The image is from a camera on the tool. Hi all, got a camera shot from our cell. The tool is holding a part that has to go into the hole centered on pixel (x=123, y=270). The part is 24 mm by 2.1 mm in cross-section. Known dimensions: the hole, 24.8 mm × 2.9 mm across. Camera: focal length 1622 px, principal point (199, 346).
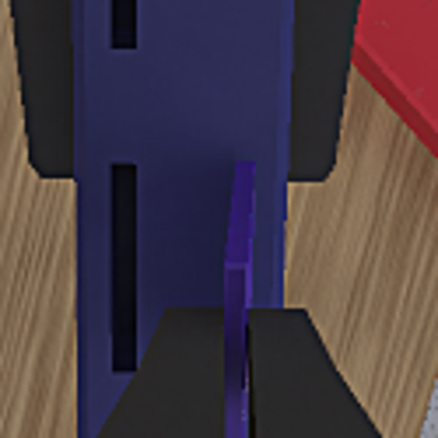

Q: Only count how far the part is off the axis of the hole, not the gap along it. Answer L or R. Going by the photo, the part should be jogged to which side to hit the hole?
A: L
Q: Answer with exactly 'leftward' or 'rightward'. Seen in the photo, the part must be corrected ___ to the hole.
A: leftward
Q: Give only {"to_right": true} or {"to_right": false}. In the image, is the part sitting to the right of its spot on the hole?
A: {"to_right": true}
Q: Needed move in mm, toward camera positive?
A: -2.0 mm
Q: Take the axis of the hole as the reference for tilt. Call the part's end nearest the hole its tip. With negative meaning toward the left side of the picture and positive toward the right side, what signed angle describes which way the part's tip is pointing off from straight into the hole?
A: +2°
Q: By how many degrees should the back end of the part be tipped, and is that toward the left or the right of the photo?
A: 2°, toward the right.
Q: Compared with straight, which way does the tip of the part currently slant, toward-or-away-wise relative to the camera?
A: Toward the camera
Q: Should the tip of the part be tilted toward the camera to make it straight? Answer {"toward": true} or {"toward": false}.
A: {"toward": false}
